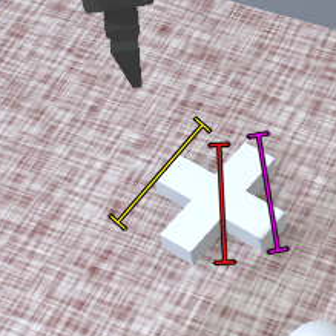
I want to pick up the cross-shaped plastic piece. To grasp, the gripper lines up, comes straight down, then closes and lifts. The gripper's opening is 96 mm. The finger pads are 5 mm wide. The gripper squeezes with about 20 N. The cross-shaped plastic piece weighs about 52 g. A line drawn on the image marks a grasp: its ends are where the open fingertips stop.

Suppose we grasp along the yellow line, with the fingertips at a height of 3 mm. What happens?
The fingers miss it, and close on air.
